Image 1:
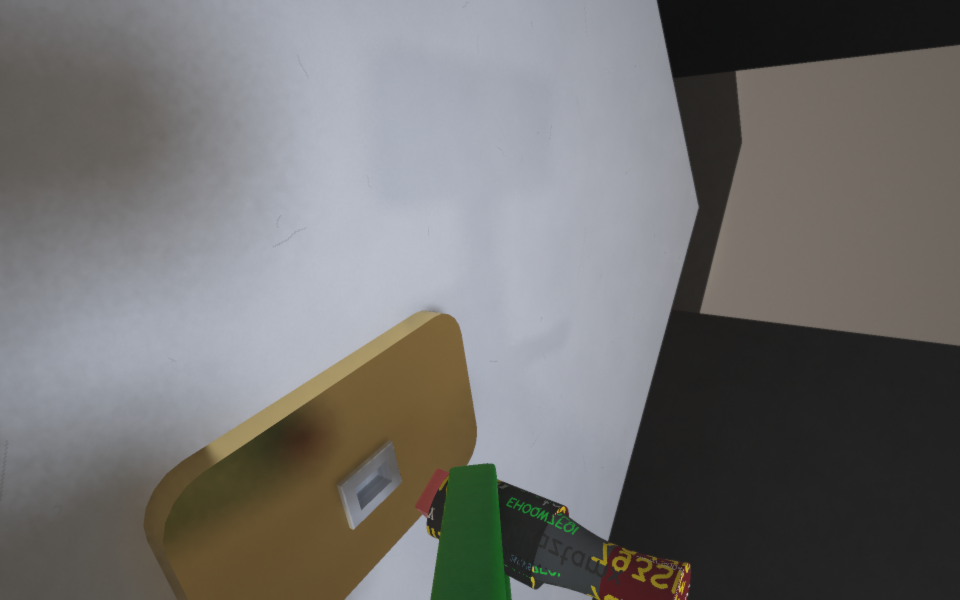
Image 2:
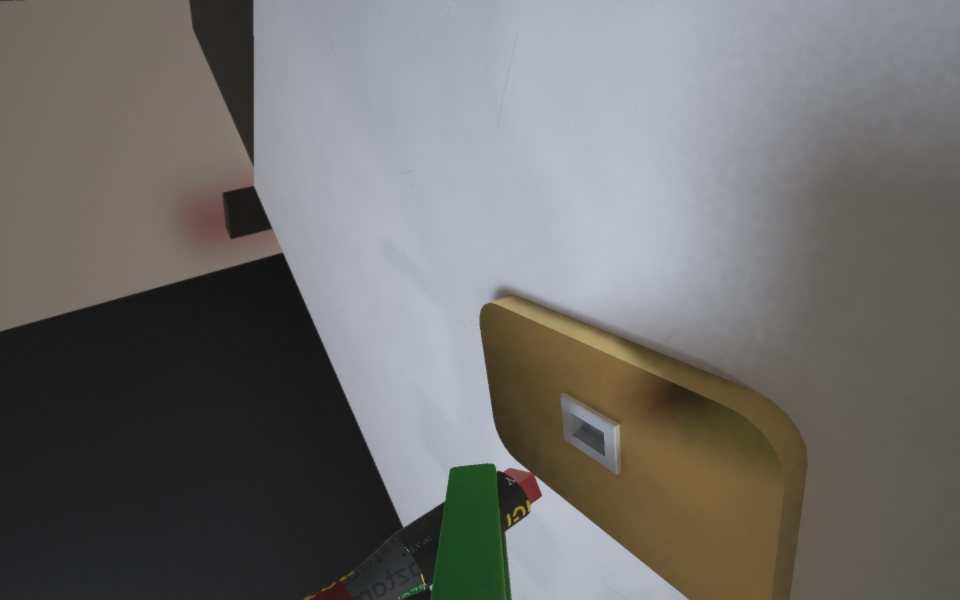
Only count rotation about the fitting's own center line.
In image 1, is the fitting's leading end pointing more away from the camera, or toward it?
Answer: Away
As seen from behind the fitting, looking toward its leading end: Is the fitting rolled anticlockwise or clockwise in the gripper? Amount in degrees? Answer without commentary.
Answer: Anticlockwise, 24°
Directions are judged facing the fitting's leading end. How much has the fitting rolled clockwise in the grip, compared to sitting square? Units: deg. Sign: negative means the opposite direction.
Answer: 24
